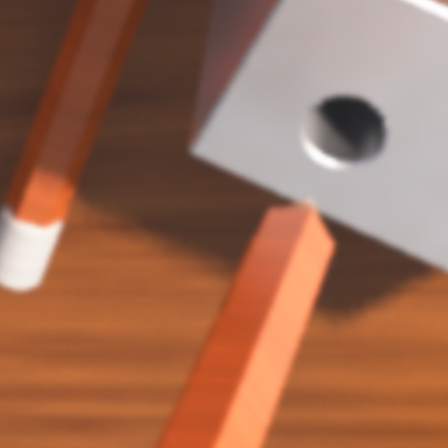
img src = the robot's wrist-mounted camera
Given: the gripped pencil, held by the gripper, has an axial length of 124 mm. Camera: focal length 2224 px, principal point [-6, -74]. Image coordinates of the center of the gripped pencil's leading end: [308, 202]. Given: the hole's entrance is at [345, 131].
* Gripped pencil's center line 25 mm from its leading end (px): [273, 287]
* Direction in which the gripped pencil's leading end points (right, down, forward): [0.27, -0.23, 0.93]
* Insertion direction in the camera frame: [0.17, -0.48, 0.86]
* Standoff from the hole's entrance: 9.4 mm
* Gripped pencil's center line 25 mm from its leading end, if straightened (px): [296, 346]
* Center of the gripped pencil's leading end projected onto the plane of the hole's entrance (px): [312, 154]
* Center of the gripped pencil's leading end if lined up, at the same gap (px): [342, 179]
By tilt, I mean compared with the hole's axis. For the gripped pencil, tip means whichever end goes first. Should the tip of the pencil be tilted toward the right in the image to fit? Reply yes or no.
no
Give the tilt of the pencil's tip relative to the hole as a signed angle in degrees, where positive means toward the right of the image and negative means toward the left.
+6°
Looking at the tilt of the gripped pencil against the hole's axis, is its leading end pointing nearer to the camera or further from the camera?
Further
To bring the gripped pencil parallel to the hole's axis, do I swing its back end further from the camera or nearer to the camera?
Further
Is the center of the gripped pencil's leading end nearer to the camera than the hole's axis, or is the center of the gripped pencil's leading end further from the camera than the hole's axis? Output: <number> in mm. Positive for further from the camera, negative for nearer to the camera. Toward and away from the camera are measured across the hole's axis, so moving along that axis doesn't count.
+3.5
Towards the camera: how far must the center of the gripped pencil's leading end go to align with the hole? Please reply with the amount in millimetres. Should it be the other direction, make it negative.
+3.5
